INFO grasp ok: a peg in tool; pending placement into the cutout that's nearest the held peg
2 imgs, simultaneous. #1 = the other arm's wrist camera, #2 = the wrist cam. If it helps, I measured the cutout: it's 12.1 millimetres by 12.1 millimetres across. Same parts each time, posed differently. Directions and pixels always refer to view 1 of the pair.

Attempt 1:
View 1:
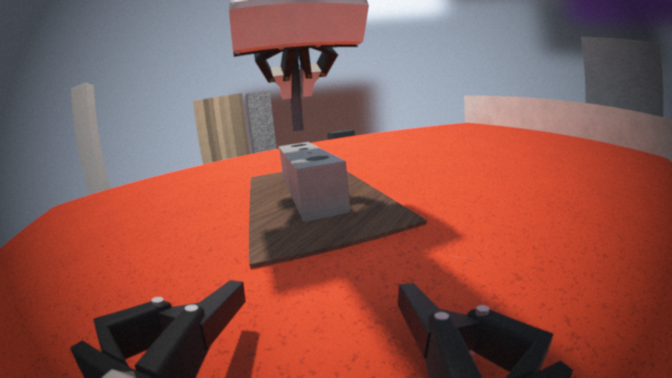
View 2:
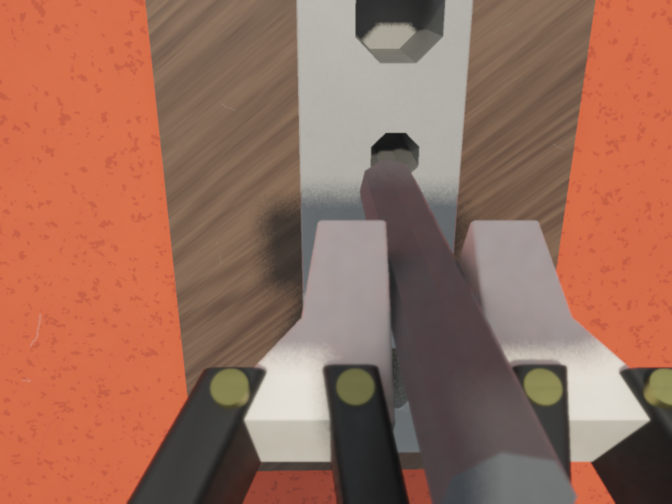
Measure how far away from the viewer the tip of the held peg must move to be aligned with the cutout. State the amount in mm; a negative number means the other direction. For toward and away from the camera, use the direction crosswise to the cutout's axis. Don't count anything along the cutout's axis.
1.8

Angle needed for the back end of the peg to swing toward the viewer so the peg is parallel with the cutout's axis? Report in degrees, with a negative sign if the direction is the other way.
-1

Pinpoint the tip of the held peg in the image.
(298, 130)

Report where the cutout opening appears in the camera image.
(303, 148)

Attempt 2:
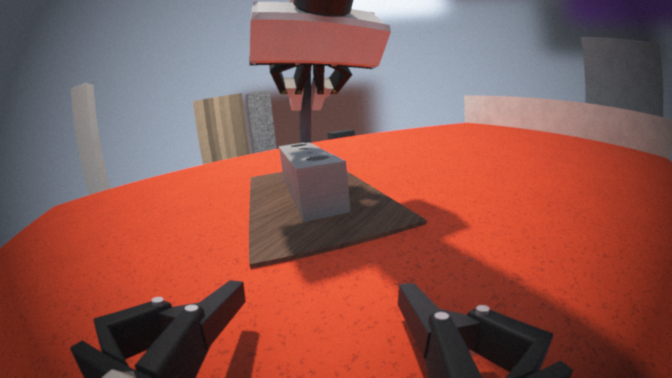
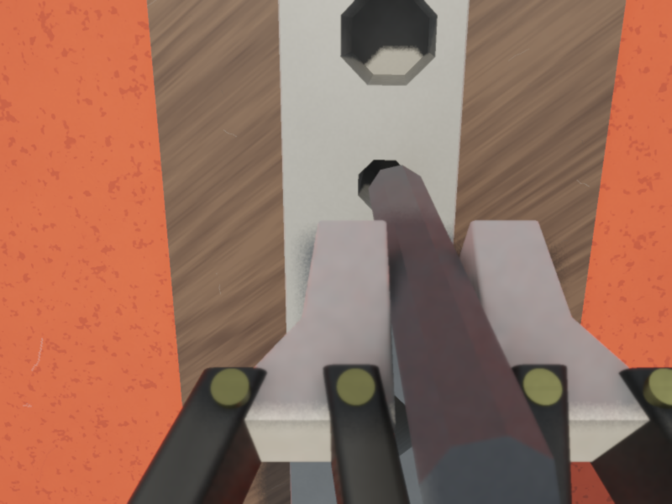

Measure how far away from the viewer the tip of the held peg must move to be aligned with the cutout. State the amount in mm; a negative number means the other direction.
-0.6

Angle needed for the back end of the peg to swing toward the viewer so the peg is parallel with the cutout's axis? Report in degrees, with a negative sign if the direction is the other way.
-2

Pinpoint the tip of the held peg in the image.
(305, 142)

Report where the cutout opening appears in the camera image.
(303, 148)
